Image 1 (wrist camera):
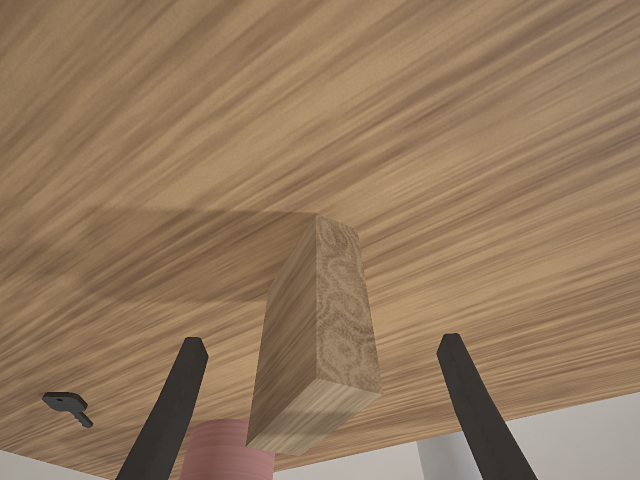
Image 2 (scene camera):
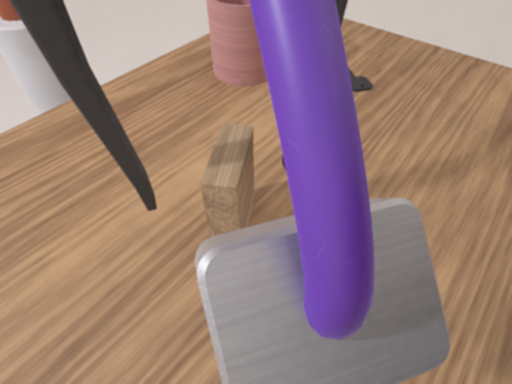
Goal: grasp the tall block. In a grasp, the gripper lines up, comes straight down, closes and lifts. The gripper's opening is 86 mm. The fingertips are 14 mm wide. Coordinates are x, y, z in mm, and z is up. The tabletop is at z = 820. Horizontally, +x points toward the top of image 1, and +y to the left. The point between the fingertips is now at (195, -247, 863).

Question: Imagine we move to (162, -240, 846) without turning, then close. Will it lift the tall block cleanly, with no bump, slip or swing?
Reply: No.

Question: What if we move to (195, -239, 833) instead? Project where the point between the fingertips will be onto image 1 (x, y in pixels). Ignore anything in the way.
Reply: (303, 283)
